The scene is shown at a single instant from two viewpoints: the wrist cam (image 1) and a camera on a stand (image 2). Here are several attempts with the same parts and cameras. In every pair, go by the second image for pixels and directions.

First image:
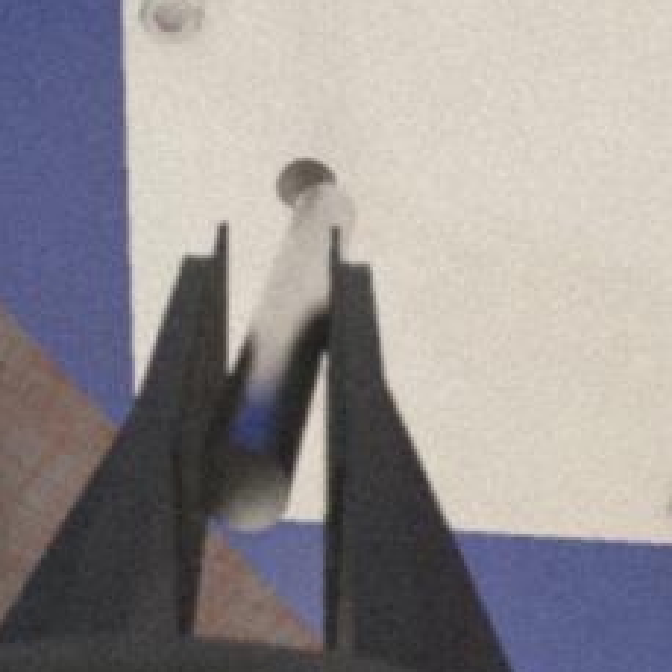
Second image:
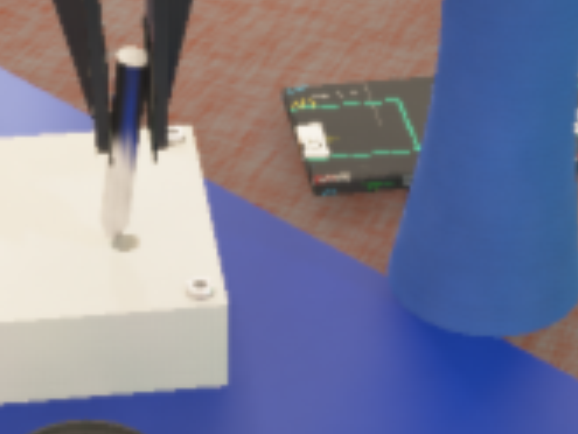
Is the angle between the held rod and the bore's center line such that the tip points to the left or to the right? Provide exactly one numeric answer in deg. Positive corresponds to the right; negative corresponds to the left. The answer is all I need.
-8
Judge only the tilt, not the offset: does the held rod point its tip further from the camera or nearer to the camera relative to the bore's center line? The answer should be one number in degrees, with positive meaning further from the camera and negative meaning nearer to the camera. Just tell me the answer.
4
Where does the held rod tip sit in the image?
[112, 234]

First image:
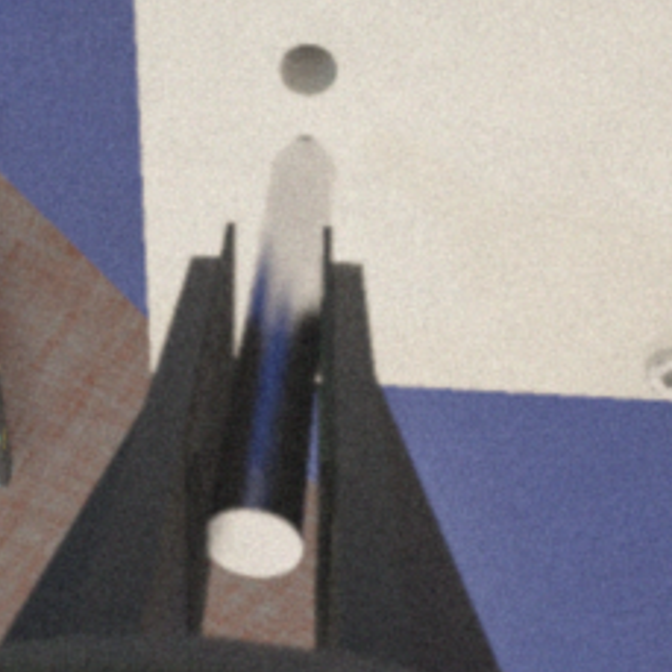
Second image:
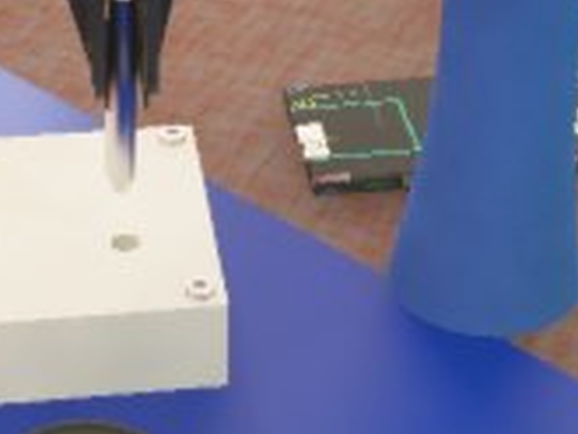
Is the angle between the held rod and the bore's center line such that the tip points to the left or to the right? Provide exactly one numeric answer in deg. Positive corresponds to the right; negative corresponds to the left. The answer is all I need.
-3
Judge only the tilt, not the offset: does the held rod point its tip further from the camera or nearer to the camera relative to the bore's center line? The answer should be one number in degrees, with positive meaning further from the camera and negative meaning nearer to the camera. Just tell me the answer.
-4
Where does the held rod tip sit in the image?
[120, 190]

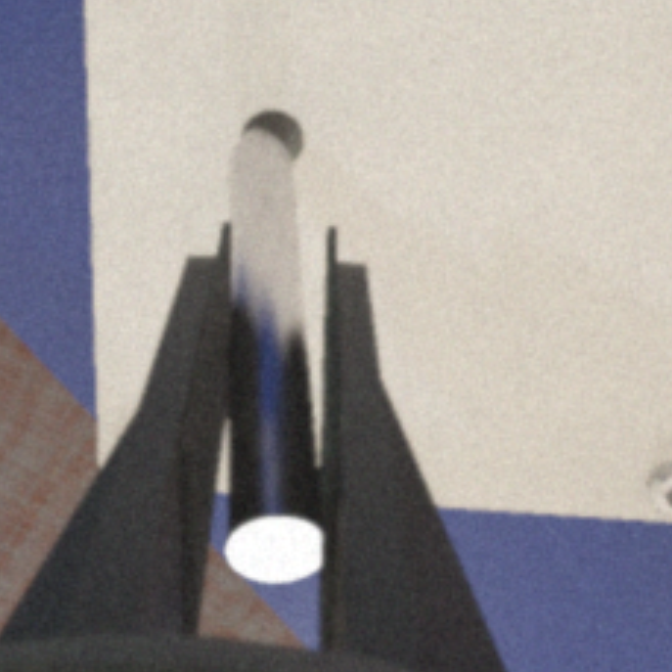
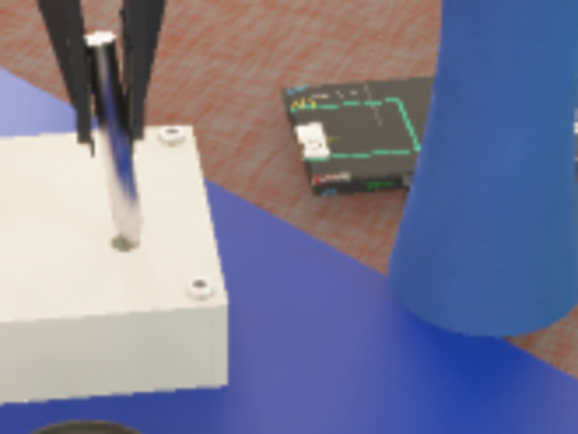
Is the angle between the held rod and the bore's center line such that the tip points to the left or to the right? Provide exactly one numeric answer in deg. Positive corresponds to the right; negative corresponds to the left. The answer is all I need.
6
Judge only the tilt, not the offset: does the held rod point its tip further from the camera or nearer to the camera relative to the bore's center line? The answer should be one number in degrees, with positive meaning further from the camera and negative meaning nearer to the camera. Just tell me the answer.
-12
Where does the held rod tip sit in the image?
[131, 240]

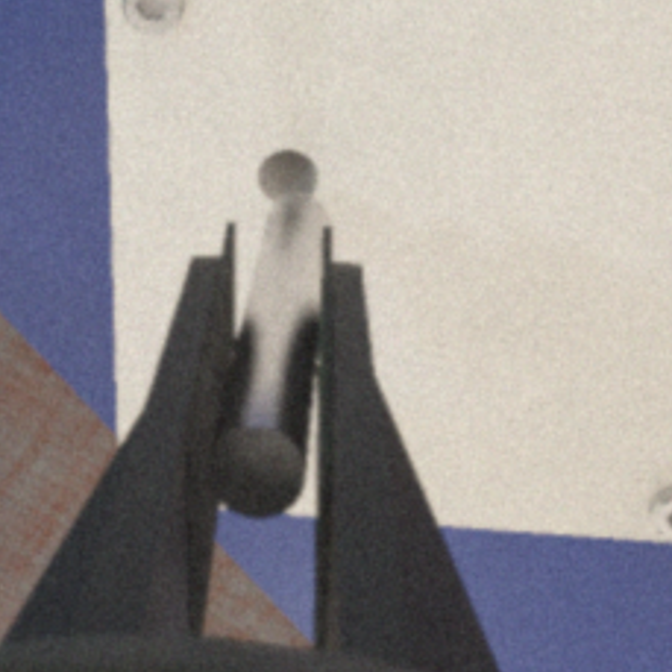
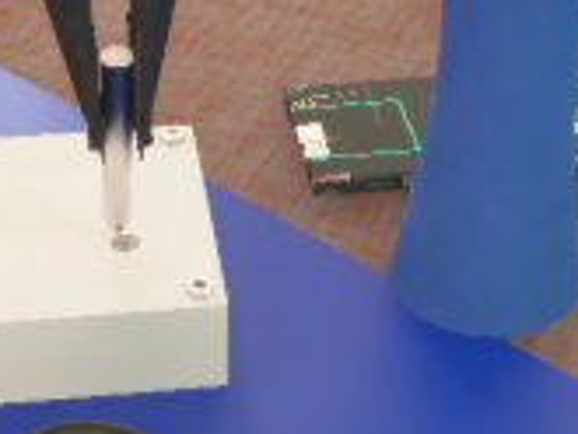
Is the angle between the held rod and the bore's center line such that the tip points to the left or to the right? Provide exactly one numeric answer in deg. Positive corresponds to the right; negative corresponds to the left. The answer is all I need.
-2
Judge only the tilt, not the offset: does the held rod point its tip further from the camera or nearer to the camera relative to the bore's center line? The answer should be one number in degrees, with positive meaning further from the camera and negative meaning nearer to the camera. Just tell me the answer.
7
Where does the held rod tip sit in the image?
[116, 227]

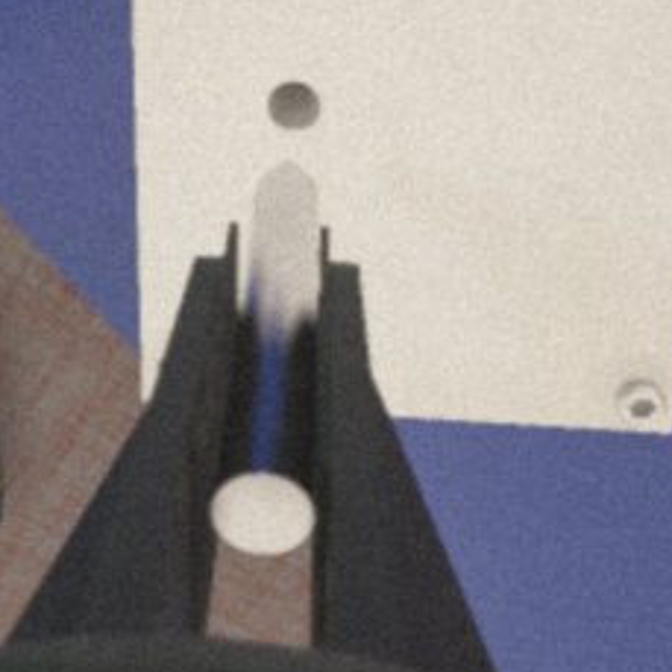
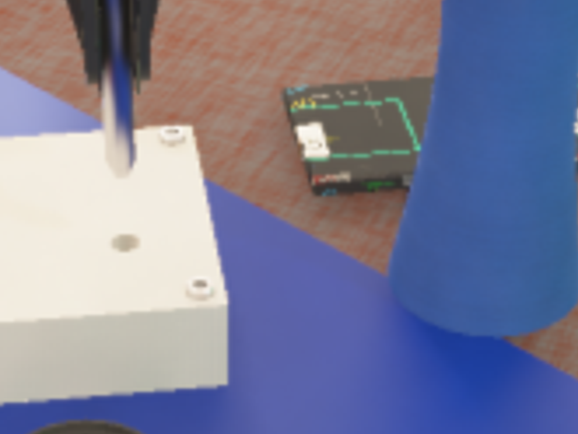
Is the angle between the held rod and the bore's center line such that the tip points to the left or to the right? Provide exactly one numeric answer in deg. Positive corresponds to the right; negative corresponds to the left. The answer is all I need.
0
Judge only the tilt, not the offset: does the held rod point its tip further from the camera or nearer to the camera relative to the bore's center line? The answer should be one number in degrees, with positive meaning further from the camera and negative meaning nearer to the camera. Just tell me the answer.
0
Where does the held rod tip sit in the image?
[121, 174]
